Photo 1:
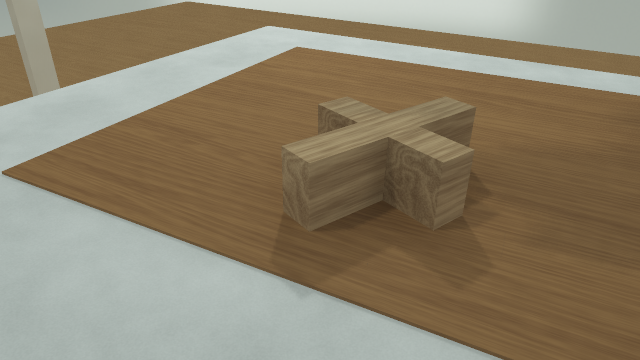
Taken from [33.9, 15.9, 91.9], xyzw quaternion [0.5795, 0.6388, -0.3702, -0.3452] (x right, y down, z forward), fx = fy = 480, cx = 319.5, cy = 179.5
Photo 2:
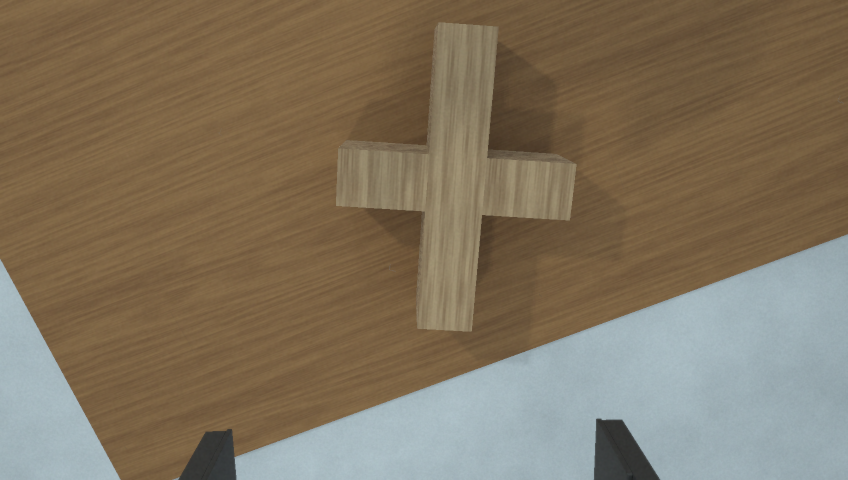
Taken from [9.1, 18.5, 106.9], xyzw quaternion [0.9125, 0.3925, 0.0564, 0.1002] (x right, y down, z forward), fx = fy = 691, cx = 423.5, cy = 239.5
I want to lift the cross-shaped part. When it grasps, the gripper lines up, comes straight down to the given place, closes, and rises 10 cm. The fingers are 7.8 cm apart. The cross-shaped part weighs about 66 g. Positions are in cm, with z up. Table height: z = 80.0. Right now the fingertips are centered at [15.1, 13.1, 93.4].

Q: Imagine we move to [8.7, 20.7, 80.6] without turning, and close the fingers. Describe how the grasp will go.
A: It's held firmly, and lifts cleanly.

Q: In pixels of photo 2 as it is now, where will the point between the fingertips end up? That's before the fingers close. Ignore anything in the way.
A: [444, 29]

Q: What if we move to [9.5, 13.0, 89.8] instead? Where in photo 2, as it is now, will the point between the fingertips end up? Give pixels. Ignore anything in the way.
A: [260, 245]

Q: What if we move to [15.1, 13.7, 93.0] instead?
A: [436, 437]

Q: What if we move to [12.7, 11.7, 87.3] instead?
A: [325, 330]

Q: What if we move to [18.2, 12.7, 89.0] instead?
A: [476, 457]
